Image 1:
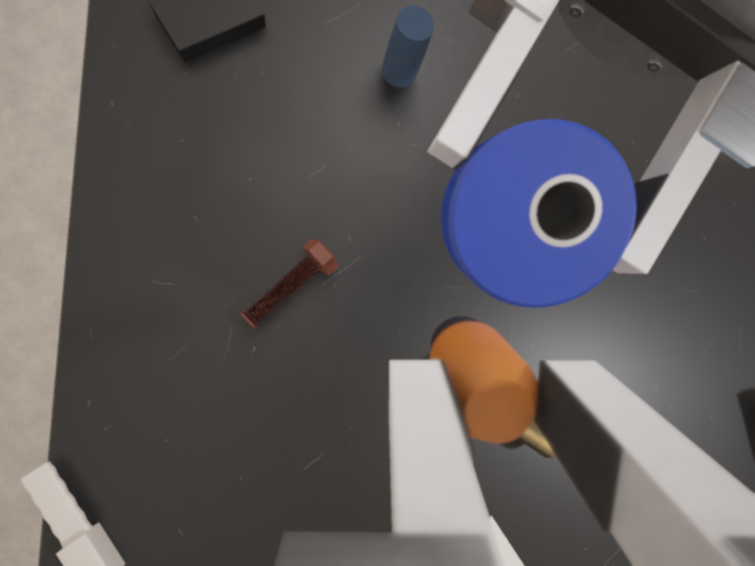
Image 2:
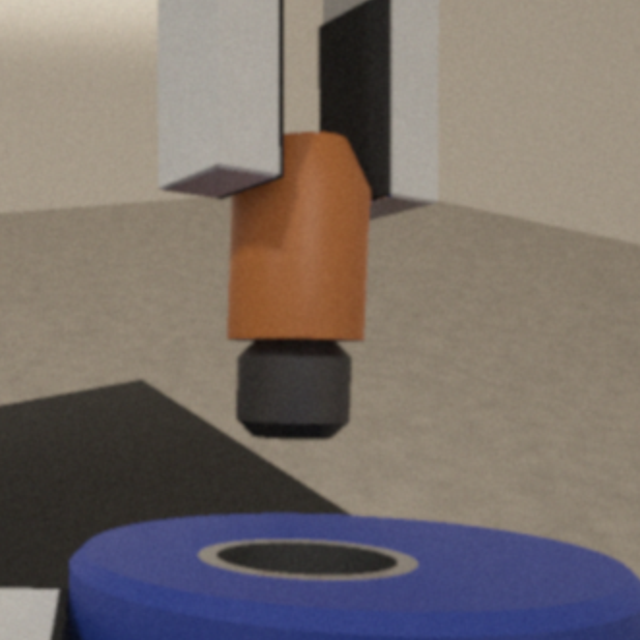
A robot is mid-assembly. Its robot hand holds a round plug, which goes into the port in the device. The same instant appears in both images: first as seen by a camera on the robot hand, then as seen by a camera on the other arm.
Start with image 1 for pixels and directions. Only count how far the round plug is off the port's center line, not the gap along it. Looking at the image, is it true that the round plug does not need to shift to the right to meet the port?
No
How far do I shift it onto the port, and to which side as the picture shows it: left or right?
30.2 mm to the right
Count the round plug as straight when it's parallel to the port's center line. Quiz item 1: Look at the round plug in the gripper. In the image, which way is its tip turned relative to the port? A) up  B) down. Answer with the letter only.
B
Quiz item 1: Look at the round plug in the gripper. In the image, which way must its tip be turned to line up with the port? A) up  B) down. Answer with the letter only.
A
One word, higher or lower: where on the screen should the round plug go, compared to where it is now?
higher
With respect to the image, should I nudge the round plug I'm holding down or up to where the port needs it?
up
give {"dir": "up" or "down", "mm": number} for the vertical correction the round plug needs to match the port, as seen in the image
{"dir": "up", "mm": 35.7}
